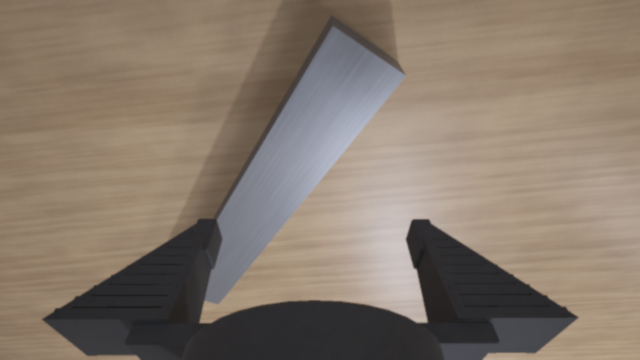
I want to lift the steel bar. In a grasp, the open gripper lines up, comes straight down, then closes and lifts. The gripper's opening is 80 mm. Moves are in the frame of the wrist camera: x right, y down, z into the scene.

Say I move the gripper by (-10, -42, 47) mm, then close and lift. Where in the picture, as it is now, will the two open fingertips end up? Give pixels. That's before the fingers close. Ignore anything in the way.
(228, 143) and (366, 143)

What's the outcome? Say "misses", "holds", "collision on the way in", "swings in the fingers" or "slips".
swings in the fingers
